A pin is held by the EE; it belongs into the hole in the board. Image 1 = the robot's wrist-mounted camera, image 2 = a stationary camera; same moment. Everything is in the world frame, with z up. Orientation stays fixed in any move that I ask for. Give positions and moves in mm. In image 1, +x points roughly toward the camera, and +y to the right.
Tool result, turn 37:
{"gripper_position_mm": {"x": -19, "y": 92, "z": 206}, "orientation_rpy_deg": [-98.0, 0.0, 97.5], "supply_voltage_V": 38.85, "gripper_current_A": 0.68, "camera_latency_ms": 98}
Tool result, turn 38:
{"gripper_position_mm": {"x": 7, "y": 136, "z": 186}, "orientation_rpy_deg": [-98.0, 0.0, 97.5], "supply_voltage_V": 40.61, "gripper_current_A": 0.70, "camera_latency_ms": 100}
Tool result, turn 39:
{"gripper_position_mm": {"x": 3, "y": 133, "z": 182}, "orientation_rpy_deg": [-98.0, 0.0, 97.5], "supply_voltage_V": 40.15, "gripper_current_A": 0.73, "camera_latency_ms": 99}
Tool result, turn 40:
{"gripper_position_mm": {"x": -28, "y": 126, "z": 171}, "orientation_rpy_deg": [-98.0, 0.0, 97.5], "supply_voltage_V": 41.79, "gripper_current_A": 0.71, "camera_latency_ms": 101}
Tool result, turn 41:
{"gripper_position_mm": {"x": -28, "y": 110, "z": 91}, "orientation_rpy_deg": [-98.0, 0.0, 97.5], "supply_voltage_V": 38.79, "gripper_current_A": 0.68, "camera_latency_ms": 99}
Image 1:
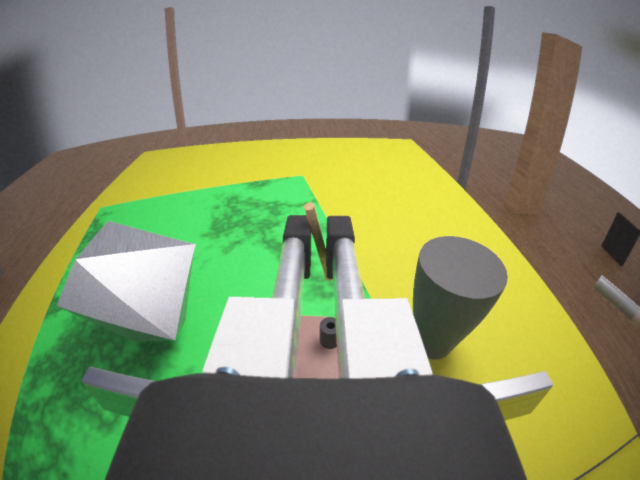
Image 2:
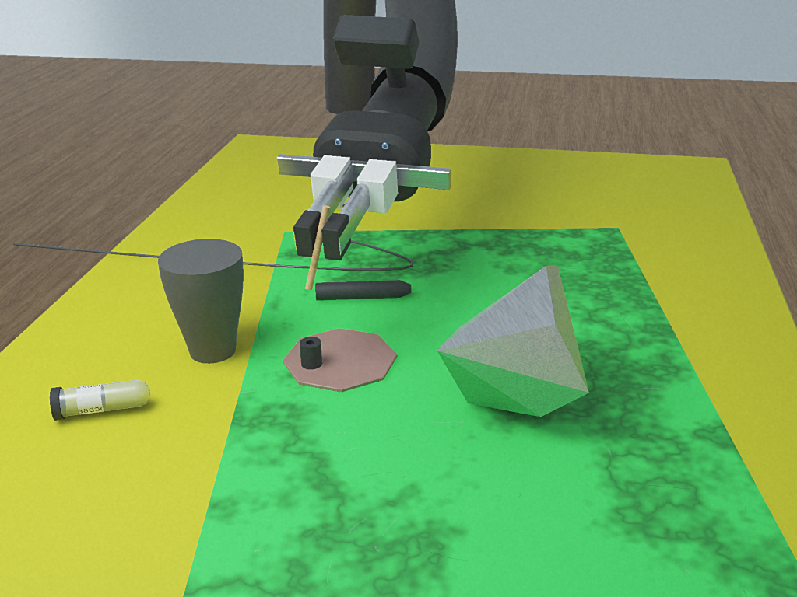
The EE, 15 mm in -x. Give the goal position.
{"x": -43, "y": 110, "z": 91}
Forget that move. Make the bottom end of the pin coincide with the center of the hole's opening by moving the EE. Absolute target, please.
{"x": -27, "y": 112, "z": 50}
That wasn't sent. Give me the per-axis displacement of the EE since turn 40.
{"x": 0, "y": -16, "z": -80}
